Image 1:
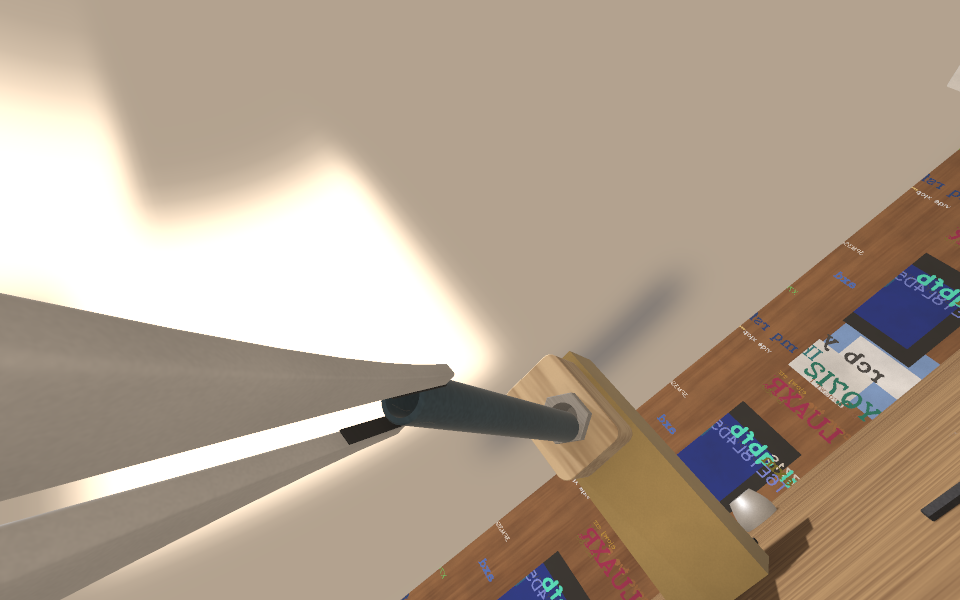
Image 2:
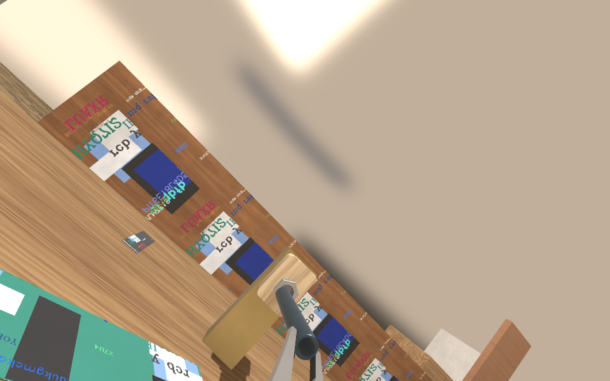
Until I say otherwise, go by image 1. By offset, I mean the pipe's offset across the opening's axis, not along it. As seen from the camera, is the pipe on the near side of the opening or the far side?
near
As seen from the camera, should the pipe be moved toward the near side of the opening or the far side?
far
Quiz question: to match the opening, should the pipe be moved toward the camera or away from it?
Away from it
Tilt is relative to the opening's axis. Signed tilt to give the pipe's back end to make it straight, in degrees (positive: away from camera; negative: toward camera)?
+2°
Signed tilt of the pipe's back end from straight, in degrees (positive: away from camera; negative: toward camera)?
-2°
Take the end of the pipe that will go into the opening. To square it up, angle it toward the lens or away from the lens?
Toward the lens
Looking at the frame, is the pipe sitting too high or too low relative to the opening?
Too low
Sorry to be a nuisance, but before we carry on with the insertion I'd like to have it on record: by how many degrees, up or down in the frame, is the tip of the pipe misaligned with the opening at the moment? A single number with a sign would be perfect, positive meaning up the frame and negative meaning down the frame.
-2°
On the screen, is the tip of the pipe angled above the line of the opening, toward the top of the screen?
No
